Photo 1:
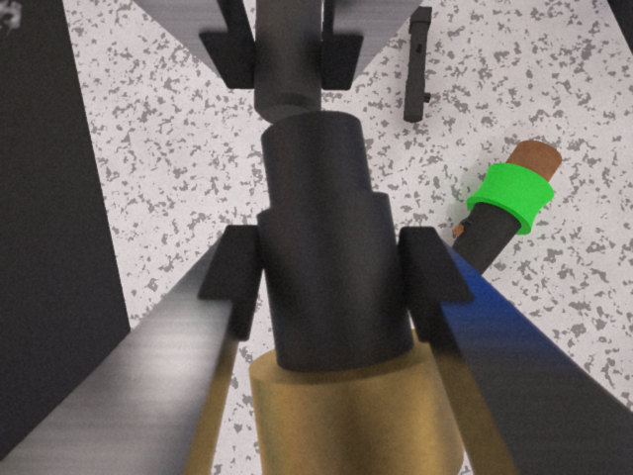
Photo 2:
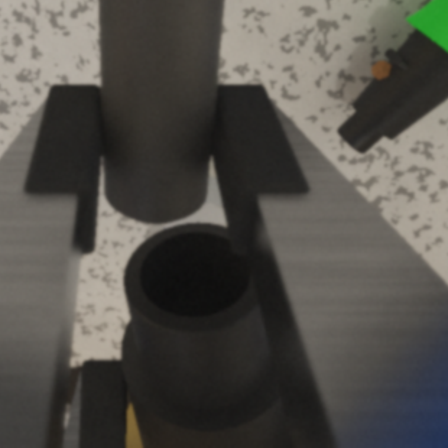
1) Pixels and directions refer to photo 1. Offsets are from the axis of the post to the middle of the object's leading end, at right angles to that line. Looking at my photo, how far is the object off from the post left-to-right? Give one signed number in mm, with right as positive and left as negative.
+5.9 mm

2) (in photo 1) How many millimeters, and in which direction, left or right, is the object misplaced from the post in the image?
5.9 mm, right

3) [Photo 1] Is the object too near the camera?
Yes

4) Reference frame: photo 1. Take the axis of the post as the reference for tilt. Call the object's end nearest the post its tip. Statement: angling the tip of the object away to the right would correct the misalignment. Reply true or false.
true

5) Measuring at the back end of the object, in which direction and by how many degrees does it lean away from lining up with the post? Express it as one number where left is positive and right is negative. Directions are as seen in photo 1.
-9.1°

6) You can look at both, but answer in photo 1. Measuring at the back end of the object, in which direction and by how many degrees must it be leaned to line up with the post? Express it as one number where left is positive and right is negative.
+9.1°
